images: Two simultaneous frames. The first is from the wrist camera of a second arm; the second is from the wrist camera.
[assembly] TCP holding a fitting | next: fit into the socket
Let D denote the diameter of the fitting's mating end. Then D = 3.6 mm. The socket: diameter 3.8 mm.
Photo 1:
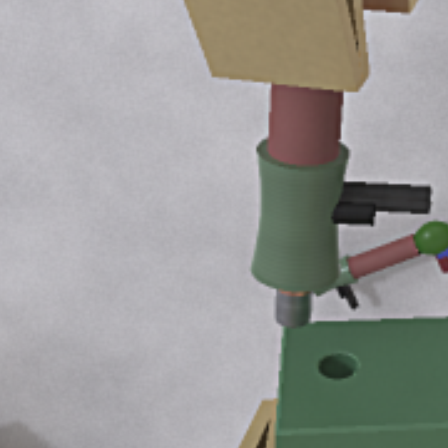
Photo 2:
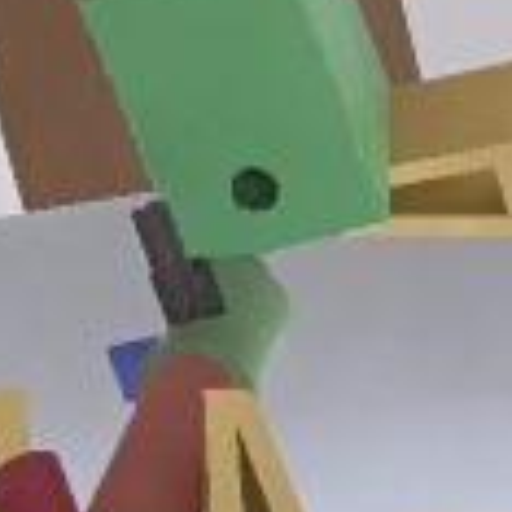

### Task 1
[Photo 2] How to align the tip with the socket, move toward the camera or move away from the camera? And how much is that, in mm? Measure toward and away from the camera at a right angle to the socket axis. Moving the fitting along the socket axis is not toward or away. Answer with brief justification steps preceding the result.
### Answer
Photo 2: tip at (247, 274), socket at (253, 190)
Photo 1: tip at (292, 318), socket at (338, 365)
Let g be the gap along the axis, d the offset away from photo 2's camera, and s the offset to the right in photo 2
s ≈ 0.3 mm
In photo 2 it looks 6.2 mm out along the axis: 0.49 g + 0.87 d = 6.2
In photo 1 it looks 4.6 mm out along the axis: 0.77 g + 0.3 d - 0.56 s = 4.6
Solving: g = 4.4 mm, d = 4.7 mm
So: toward, 4.7 mm
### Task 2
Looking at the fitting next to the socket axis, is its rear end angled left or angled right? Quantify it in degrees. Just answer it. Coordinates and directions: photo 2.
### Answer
left, 8°
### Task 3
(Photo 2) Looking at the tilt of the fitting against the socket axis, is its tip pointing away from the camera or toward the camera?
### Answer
away
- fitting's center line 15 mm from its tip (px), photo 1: (301, 177)
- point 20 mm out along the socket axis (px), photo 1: (331, 189)
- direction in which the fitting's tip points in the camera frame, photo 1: [-0.09, 0.94, 0.33]
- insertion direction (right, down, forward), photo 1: [0.00, 0.90, 0.44]
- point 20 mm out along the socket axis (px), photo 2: (234, 336)
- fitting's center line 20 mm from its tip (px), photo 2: (186, 416)
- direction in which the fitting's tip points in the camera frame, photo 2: [0.26, -0.24, 0.93]
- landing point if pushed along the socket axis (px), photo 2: (251, 243)
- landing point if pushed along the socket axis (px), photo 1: (295, 355)
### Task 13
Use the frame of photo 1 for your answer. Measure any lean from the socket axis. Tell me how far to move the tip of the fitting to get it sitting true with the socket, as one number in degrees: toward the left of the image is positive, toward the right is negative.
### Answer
-6°
